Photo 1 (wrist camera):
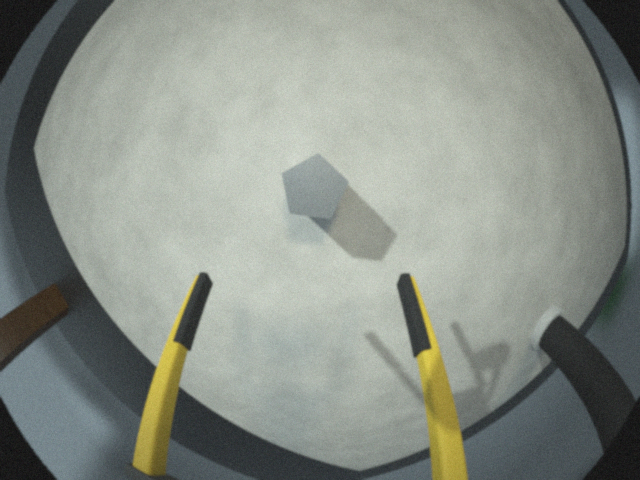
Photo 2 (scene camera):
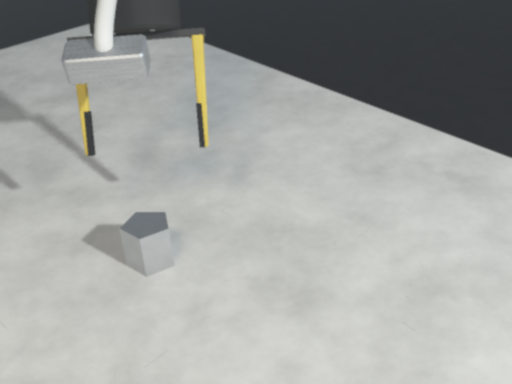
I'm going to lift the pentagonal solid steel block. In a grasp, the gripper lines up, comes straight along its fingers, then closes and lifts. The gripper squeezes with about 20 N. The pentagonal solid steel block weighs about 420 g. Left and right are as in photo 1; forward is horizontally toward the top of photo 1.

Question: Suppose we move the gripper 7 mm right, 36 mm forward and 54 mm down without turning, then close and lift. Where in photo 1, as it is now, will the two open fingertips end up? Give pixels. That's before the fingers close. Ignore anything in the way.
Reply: (248, 196) and (386, 195)

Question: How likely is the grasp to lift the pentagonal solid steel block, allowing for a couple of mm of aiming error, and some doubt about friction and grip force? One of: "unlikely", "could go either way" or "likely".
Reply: could go either way

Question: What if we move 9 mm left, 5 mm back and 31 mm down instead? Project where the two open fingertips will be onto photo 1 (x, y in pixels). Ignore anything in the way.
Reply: (221, 263) and (368, 264)

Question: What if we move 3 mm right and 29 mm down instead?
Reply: (235, 258) and (387, 258)

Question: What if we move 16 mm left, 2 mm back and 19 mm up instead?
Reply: (167, 296) and (374, 305)

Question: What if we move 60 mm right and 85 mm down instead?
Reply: (325, 235) and (429, 235)
